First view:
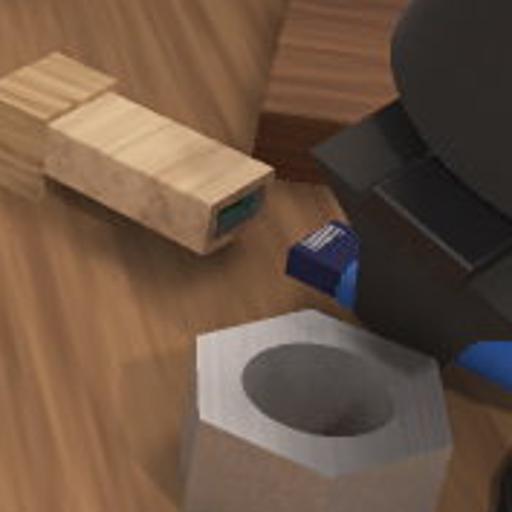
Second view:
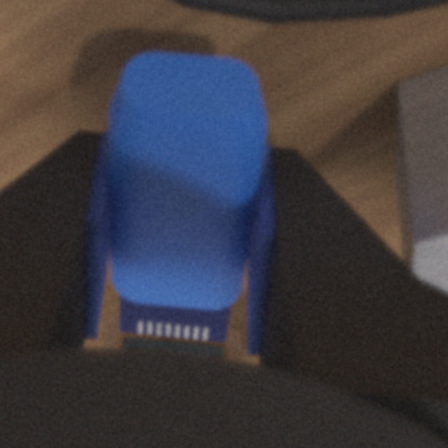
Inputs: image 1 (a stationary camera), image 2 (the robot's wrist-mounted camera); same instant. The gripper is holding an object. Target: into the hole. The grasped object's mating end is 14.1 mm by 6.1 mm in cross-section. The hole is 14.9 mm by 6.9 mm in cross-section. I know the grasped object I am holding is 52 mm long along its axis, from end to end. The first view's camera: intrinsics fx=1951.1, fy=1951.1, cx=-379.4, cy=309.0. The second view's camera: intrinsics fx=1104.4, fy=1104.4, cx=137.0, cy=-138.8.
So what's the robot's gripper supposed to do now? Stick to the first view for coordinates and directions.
It's lined up and straight, so slide it straight in.
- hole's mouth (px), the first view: (239, 212)
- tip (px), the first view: (309, 246)
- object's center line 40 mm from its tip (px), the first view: (505, 343)
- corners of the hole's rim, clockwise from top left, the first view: (217, 211), (266, 183), (260, 212), (212, 241)
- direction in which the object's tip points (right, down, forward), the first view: [-0.63, -0.44, 0.64]
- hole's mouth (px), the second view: (171, 364)
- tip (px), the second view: (173, 315)
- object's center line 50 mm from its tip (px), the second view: (189, 95)
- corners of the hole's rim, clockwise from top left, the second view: (122, 335), (224, 345), (222, 394), (117, 383)
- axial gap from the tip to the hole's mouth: 15.5 mm
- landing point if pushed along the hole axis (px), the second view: (170, 364)
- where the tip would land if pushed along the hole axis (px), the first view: (239, 211)
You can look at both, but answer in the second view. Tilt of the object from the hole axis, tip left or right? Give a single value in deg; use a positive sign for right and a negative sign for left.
0
